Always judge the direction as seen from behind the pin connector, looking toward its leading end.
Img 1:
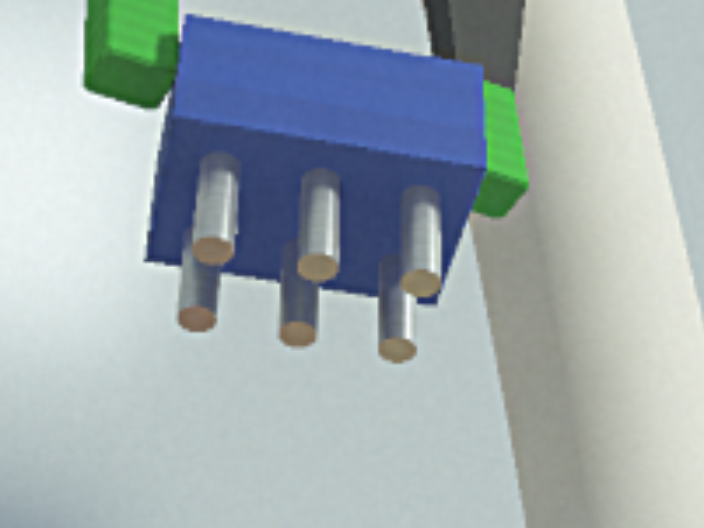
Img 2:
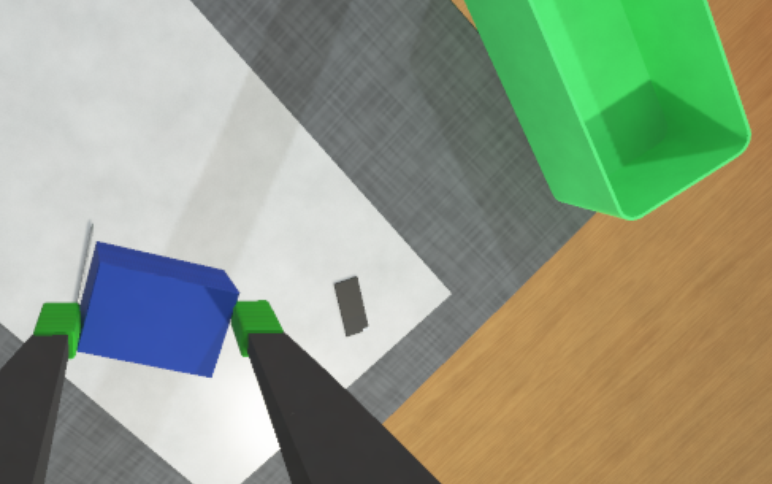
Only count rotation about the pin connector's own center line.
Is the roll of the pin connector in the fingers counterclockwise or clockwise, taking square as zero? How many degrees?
15.5° clockwise

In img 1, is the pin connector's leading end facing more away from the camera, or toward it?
toward

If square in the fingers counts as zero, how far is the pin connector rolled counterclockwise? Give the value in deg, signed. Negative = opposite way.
-15.5
